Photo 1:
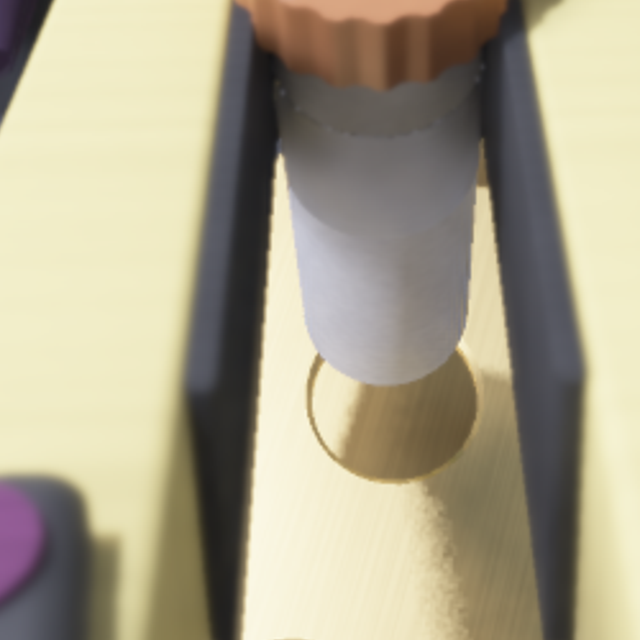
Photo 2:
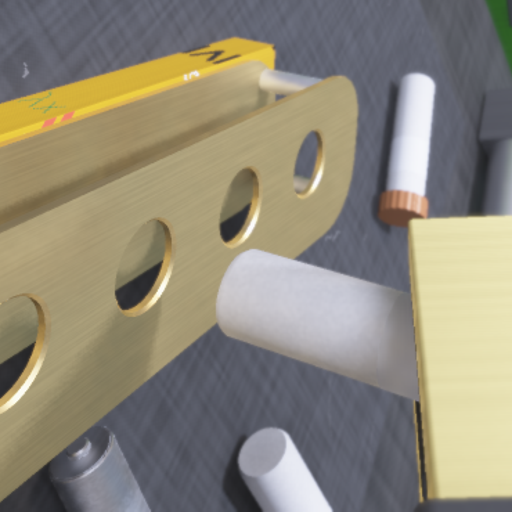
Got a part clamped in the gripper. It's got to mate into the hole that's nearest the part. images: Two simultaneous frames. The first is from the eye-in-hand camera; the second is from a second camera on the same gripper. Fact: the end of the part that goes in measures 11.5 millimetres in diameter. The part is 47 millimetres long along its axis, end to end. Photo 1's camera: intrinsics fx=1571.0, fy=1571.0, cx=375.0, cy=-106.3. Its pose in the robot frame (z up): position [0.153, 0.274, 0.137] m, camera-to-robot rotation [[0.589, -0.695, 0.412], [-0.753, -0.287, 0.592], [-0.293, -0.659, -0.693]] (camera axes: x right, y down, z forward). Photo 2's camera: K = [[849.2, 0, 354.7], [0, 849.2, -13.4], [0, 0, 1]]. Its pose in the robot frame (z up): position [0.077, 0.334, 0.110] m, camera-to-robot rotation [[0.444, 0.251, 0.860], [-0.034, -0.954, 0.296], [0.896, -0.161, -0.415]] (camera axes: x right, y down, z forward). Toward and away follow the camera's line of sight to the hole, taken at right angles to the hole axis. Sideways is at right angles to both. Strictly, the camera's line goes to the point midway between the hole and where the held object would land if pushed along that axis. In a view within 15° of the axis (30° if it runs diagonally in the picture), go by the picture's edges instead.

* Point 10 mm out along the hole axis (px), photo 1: x=393, y=342
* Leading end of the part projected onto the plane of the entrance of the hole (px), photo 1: x=387, y=389
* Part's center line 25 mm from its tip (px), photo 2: x=410, y=344
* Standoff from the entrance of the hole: 15 mm
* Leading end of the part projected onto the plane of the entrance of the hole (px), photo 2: x=148, y=262
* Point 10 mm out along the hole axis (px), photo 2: x=206, y=285
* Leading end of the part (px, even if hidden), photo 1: x=385, y=311
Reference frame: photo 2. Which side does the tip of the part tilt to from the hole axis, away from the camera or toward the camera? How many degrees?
0°
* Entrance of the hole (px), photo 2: x=147, y=266
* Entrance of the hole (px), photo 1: x=394, y=393
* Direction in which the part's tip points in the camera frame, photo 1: [0.02, 0.62, 0.78]
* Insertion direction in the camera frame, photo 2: [-0.91, -0.13, 0.39]
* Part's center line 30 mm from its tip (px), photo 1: x=378, y=85
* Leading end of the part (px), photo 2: x=236, y=290
